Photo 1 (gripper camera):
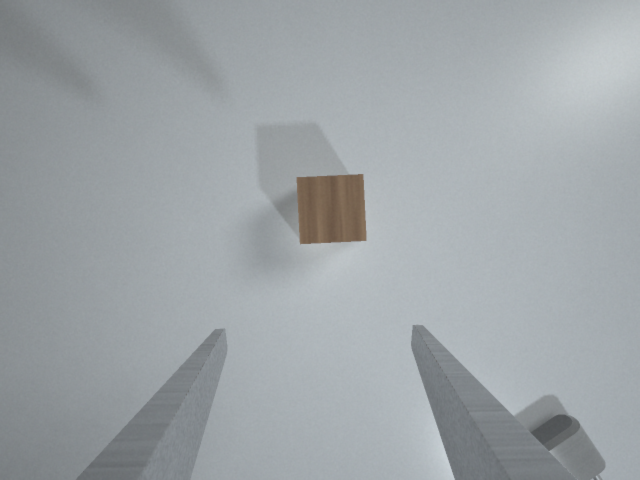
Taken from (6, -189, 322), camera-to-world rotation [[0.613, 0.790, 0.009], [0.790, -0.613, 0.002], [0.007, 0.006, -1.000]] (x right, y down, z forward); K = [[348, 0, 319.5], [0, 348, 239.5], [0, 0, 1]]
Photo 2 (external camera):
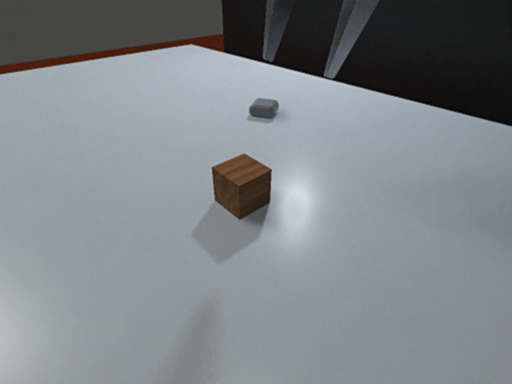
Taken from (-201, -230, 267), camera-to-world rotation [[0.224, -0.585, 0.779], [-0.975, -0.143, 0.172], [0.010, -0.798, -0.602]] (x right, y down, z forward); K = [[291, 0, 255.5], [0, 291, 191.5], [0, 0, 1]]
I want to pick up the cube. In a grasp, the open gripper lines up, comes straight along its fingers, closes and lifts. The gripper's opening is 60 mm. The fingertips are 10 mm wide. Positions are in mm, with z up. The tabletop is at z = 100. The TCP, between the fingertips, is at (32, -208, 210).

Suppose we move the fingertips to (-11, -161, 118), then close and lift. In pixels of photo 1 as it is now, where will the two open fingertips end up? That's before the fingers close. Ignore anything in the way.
(286, 186) and (388, 185)

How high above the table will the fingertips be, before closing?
18 mm

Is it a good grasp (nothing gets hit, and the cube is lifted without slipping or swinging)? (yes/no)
yes
